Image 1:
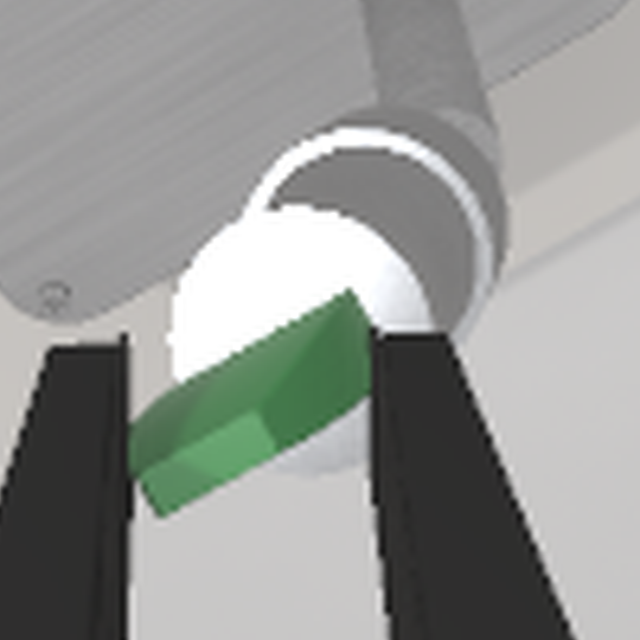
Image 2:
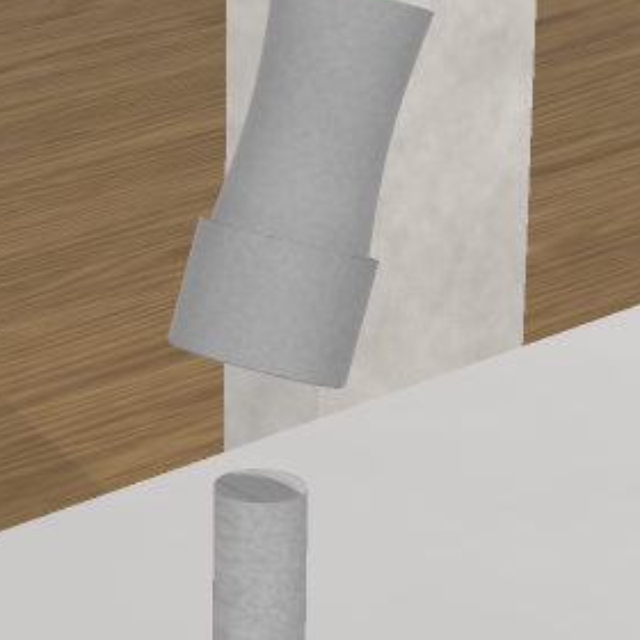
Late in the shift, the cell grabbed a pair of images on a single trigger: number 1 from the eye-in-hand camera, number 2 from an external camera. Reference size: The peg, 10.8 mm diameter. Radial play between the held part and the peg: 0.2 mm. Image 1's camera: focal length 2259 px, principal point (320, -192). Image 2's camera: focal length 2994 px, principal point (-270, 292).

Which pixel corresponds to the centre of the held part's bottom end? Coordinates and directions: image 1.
(391, 223)
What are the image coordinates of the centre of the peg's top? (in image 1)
(447, 161)
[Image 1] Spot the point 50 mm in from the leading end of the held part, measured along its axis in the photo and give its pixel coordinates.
(286, 362)
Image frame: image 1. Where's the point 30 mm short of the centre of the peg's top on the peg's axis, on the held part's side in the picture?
(485, 318)
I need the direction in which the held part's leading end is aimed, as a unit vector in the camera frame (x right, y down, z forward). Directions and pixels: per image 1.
[0.17, -0.01, 0.98]
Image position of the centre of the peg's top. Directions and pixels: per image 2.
(260, 485)
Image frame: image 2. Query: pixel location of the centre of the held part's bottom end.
(255, 364)
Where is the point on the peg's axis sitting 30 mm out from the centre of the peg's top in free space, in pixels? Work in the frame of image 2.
(263, 238)
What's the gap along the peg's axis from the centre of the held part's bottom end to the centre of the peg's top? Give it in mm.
12.7 mm
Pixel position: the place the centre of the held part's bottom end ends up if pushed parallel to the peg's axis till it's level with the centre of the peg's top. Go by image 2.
(254, 465)
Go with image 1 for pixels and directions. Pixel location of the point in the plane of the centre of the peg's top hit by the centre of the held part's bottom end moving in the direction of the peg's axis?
(380, 162)
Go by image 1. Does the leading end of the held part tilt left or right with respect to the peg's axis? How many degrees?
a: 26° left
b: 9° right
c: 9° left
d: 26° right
b
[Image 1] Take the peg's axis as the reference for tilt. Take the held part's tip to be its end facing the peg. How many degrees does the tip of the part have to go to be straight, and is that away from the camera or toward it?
18°, toward the camera
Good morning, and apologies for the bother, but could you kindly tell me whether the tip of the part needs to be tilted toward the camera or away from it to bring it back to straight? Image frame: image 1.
Toward
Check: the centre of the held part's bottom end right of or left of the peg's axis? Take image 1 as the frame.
Left
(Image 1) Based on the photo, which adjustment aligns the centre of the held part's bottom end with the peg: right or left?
Right
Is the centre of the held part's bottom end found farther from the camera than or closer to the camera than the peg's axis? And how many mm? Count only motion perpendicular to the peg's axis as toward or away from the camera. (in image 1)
Closer, 1.3 mm
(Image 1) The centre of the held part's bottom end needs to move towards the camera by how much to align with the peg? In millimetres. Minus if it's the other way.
-1.3
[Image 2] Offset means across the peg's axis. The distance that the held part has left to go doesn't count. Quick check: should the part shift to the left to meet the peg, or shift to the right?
It should shift to the right.
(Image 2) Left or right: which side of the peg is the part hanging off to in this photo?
left
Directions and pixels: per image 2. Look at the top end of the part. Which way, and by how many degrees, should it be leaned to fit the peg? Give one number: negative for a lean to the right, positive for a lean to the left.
+14°
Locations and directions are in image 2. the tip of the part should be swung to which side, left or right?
right
